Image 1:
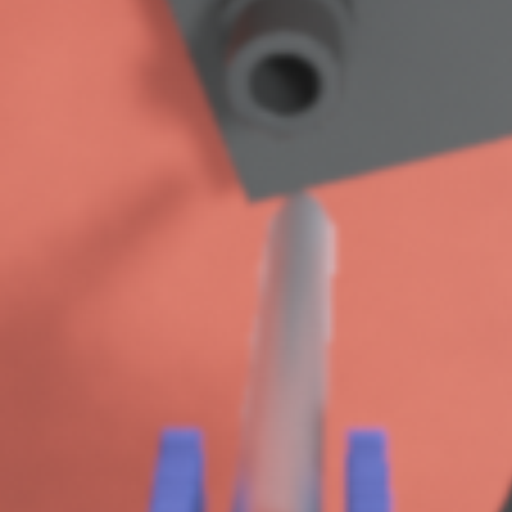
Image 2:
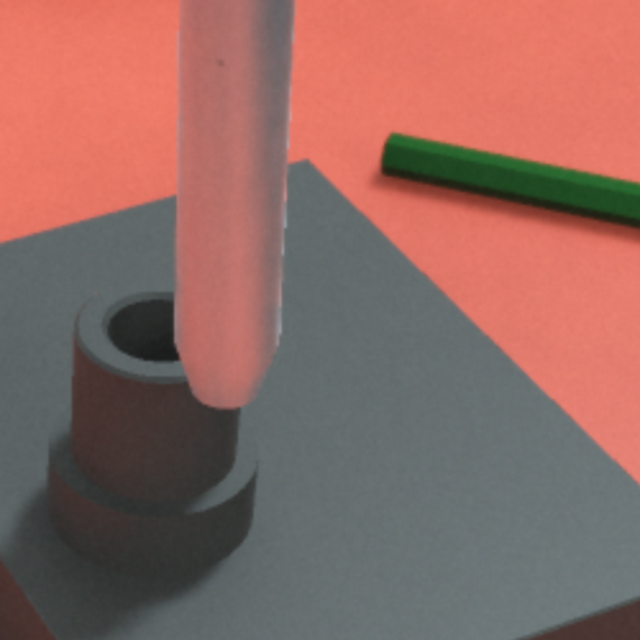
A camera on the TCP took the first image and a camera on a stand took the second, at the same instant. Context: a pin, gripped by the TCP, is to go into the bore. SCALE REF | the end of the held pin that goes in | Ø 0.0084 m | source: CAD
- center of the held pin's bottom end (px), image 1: (301, 210)
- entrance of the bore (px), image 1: (284, 87)
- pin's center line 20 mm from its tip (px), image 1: (293, 307)
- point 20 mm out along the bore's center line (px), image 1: (280, 170)
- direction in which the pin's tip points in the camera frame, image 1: [0.03, -0.43, 0.90]
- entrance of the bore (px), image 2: (160, 326)
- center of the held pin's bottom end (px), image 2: (225, 387)
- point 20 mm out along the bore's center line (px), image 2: (171, 133)
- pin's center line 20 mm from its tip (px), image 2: (231, 182)
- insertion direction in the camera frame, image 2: [0.02, 0.76, 0.65]
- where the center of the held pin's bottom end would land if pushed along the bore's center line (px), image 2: (221, 435)
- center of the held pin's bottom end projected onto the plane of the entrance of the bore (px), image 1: (301, 189)
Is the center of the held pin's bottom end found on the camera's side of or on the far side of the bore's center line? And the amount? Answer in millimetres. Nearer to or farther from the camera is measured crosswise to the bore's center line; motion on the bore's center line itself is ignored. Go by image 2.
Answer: 14.5 mm to the camera's side
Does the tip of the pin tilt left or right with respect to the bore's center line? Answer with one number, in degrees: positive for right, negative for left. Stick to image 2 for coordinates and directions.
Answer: 2
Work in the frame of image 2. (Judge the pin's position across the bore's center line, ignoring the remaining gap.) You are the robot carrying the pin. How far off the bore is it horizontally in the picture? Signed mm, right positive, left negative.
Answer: +5.8 mm
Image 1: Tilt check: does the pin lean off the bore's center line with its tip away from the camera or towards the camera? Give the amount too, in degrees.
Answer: 1° away
